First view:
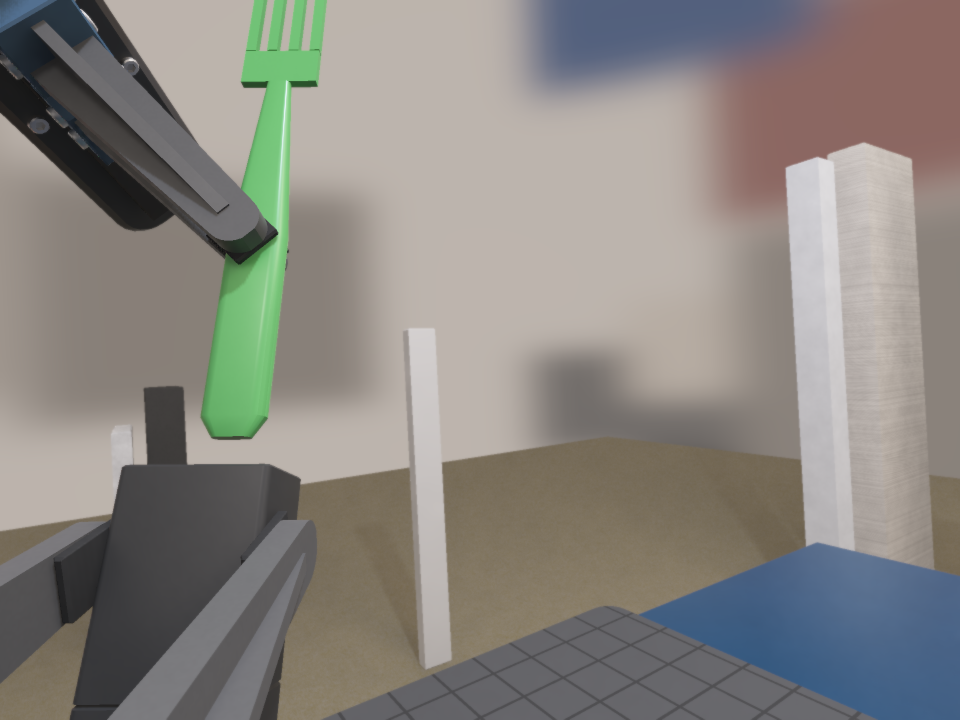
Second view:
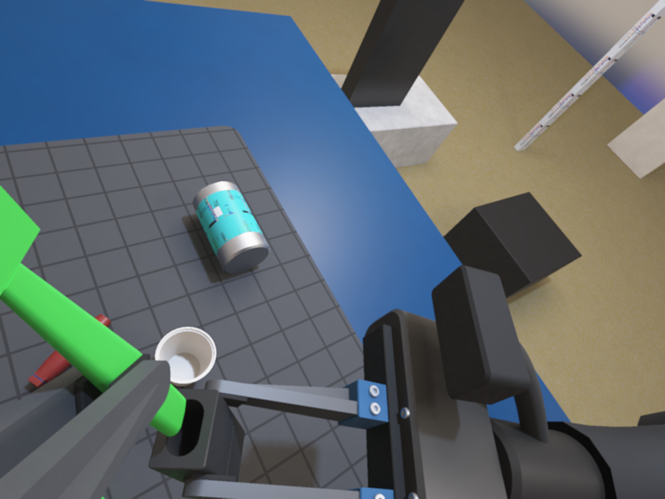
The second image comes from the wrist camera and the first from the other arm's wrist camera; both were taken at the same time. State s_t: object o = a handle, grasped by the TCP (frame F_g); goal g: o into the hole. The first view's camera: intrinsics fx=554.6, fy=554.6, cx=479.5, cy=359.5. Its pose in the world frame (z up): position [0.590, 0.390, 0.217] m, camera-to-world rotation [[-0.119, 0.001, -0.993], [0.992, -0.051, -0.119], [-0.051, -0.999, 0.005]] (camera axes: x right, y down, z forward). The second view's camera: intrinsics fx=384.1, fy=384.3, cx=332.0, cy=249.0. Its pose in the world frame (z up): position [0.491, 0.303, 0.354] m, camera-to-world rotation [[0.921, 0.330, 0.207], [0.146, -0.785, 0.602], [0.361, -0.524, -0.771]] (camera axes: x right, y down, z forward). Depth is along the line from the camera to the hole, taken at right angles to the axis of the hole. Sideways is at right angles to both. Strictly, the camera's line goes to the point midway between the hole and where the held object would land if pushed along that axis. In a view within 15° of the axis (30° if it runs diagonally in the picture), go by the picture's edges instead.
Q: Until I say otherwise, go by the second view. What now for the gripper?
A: It's lined up and straight, so slide it straight in.
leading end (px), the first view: (231, 438)
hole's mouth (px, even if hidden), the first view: (218, 471)
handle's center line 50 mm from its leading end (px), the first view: (261, 218)
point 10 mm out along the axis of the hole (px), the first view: (226, 419)
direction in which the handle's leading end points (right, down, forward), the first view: [0.02, 0.94, -0.34]
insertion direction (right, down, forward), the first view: [0.01, 0.94, -0.34]
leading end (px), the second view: (178, 418)
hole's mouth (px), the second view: (185, 426)
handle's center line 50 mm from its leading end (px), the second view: (115, 366)
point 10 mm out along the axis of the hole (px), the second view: (177, 419)
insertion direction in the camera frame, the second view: [-0.03, 0.60, 0.80]
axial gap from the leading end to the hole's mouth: 7 mm
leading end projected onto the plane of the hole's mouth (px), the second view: (183, 423)
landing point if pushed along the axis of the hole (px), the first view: (226, 472)
